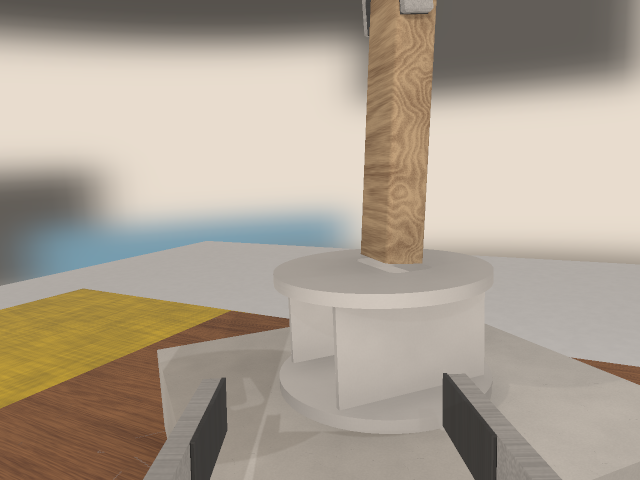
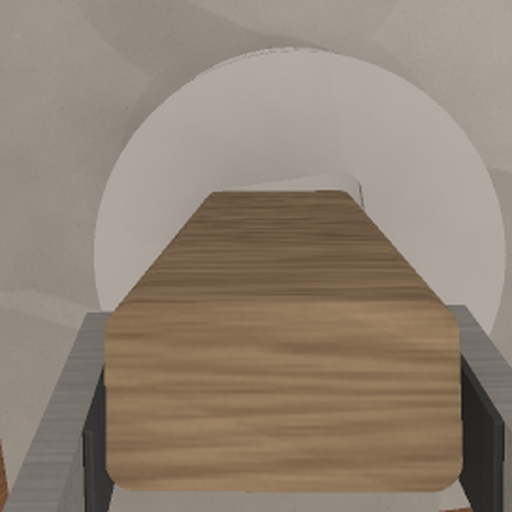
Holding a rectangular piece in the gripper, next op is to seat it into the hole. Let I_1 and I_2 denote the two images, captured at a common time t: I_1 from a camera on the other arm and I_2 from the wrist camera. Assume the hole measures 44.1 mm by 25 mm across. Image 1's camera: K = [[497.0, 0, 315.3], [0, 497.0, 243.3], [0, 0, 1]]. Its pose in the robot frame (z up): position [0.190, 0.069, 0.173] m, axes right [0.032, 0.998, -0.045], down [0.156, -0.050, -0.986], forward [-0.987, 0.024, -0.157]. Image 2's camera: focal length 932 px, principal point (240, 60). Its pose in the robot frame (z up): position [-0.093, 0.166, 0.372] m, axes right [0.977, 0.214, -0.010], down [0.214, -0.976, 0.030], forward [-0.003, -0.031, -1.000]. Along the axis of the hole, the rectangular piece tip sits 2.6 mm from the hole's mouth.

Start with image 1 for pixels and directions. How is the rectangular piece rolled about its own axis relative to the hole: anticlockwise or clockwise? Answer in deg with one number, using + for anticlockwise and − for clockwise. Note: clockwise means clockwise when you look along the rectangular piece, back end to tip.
-7

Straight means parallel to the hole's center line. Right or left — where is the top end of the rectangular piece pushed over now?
It is pushed over to the right.

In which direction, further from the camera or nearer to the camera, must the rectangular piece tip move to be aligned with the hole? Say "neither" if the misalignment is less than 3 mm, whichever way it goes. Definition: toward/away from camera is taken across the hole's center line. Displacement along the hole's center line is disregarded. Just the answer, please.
neither

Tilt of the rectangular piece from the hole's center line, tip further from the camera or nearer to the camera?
Nearer
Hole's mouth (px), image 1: (392, 263)
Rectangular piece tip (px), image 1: (389, 258)
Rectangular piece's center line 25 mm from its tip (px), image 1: (392, 212)
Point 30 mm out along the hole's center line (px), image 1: (390, 208)
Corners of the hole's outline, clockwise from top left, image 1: (353, 259), (391, 254), (436, 267), (393, 273)
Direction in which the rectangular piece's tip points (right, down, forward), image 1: [-0.03, 0.99, 0.11]
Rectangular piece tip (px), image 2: (279, 229)
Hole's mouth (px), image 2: (285, 226)
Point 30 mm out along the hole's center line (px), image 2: (290, 251)
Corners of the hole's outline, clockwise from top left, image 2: (199, 192), (358, 169), (371, 259), (212, 282)
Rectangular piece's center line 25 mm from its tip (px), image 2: (279, 242)
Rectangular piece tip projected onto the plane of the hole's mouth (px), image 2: (278, 227)
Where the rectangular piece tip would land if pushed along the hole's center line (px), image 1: (390, 262)

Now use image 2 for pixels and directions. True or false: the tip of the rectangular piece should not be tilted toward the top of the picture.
False

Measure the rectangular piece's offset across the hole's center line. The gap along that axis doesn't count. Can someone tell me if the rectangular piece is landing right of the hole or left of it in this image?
It's landing left of it.

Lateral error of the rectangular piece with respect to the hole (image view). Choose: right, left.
Left
